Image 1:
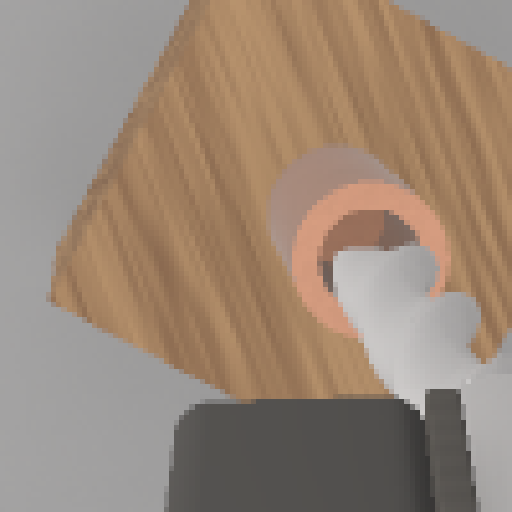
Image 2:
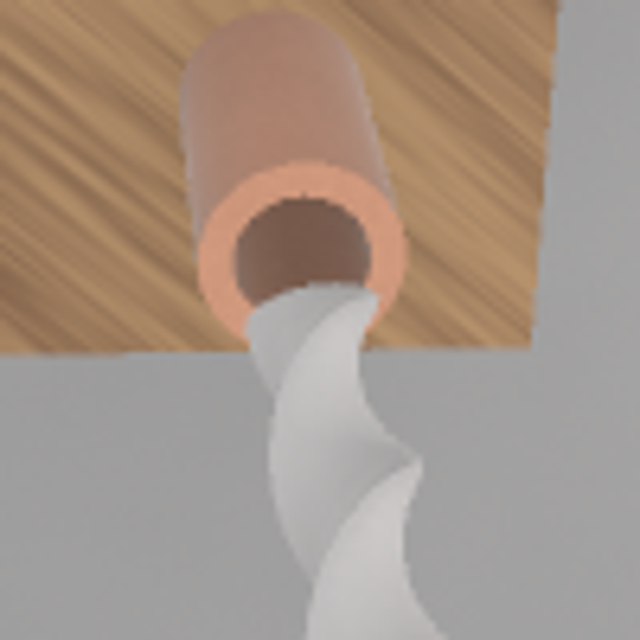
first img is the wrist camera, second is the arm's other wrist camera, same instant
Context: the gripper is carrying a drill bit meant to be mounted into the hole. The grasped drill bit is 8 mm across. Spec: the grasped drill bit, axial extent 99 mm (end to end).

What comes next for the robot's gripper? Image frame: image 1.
It's lined up and straight, so push it straight in.
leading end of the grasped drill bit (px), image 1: (382, 273)
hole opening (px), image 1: (370, 260)
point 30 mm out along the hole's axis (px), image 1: (424, 332)
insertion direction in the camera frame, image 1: [-0.08, -0.10, 0.99]
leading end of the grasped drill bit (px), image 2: (312, 313)
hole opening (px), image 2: (302, 260)
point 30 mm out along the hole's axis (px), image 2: (349, 504)
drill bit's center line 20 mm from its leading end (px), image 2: (348, 478)
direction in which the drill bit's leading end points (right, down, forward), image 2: [-0.03, -0.50, 0.86]
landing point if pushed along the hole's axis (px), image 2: (302, 263)
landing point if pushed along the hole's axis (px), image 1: (371, 259)
